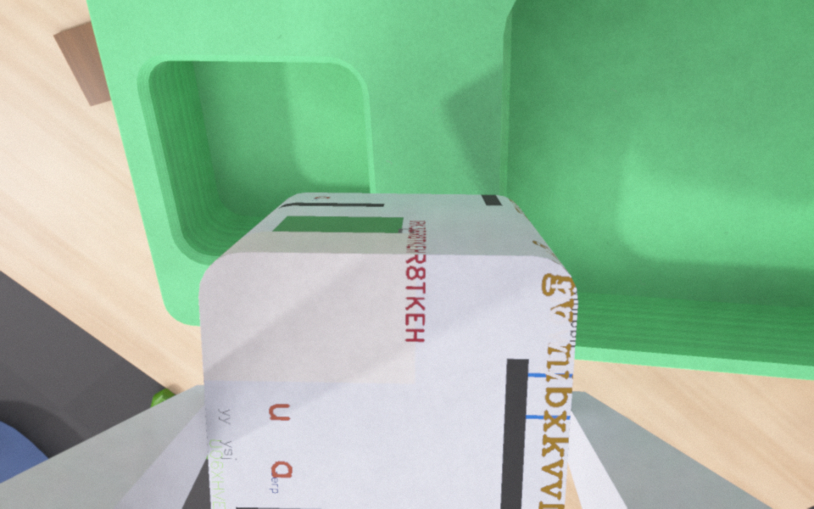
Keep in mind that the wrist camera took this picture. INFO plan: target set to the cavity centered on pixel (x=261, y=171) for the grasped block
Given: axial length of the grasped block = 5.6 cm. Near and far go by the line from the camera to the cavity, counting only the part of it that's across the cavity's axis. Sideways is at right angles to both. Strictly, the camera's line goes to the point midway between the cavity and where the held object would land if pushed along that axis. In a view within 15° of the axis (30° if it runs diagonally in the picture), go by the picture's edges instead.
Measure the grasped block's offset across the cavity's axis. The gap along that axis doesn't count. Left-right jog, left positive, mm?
45.3 mm
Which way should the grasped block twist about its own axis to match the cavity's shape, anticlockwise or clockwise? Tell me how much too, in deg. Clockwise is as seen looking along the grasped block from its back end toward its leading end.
Anticlockwise, 1.0°
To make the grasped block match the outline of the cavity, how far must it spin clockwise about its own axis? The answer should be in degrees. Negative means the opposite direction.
-1.0
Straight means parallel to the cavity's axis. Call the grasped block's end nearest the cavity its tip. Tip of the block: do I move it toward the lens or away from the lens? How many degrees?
Toward the lens, 19.9°
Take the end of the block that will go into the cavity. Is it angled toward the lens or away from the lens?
Away from the lens
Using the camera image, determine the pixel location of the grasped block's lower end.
(399, 313)
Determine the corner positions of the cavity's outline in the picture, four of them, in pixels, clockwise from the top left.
(138, 62), (358, 65), (374, 271), (183, 257)
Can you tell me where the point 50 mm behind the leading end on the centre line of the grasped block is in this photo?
(389, 412)
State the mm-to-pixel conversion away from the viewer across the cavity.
3.3
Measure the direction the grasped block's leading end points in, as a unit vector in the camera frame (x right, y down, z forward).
[0.02, -0.23, 0.97]
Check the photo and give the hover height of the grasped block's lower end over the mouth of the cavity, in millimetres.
29.9 mm
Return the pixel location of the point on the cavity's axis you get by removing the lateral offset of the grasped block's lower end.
(212, 226)
